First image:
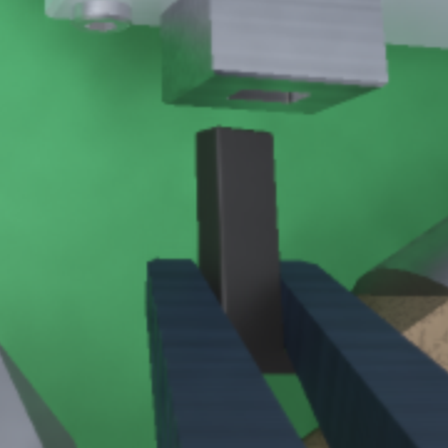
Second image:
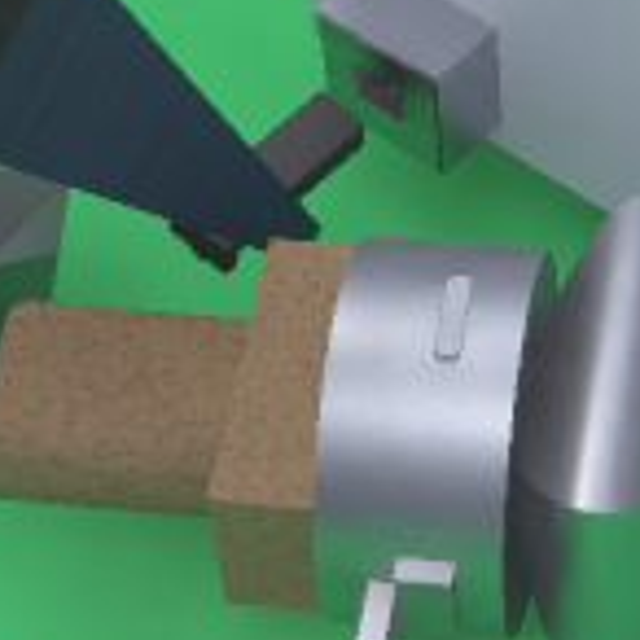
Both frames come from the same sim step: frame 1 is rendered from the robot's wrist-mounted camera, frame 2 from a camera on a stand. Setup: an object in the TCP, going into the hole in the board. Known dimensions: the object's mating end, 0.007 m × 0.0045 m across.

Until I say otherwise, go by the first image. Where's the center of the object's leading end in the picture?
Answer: (233, 131)
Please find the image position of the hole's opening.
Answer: (268, 96)
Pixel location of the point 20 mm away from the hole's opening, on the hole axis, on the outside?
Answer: (278, 296)
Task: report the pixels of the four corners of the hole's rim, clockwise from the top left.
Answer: (224, 98), (243, 88), (313, 93), (291, 103)
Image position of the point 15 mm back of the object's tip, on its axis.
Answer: (239, 279)
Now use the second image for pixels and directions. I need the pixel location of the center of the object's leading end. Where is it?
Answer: (342, 117)
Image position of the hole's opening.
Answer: (379, 93)
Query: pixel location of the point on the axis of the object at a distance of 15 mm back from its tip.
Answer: (252, 194)
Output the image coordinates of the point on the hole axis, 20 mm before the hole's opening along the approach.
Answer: (257, 196)
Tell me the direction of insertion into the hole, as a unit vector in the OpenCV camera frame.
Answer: [0.66, -0.63, 0.41]
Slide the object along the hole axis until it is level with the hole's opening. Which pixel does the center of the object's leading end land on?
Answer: (362, 100)
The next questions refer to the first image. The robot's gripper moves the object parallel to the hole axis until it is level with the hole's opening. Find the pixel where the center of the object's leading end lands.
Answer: (232, 100)
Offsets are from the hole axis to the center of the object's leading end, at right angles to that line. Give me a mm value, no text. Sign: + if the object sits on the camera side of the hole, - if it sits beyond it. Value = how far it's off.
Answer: -1.5
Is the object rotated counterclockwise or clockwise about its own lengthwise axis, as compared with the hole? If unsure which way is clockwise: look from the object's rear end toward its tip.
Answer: clockwise
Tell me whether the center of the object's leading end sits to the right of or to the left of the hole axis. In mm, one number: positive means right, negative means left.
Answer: -3.6
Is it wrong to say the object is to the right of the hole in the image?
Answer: Yes
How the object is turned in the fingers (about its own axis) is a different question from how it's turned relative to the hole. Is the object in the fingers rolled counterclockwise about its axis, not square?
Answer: no
